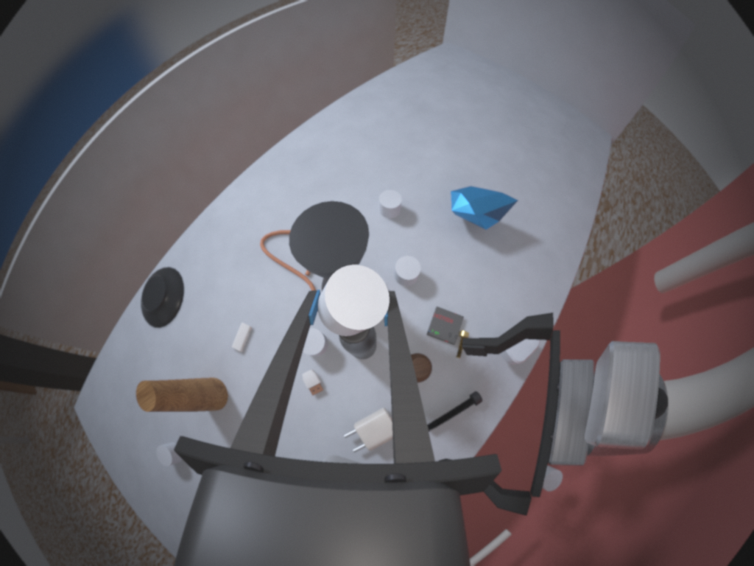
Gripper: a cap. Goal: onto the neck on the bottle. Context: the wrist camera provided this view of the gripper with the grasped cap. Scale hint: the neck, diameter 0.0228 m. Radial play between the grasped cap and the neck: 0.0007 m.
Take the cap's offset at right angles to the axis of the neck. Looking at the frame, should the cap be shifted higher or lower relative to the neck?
Lower
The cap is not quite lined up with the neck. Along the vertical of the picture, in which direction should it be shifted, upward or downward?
Downward
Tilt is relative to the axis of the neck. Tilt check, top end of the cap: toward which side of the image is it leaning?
Right
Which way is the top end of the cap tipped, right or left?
It's tipped right.
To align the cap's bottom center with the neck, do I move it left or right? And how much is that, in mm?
0 mm
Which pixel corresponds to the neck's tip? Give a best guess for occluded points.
(353, 326)
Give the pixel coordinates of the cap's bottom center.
(345, 308)
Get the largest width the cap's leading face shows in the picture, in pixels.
56 px
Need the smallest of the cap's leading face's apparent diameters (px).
53 px
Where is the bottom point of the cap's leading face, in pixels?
(344, 335)
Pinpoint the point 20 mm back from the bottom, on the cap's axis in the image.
(355, 298)
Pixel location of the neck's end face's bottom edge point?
(352, 342)
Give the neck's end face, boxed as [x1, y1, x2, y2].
[337, 311, 369, 342]
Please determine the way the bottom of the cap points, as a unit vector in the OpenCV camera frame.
[-0.33, 0.28, 0.90]
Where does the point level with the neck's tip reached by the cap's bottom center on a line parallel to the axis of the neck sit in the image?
(353, 324)
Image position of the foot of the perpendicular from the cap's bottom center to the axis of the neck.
(345, 311)
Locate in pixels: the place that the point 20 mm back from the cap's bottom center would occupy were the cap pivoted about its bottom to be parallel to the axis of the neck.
(340, 297)
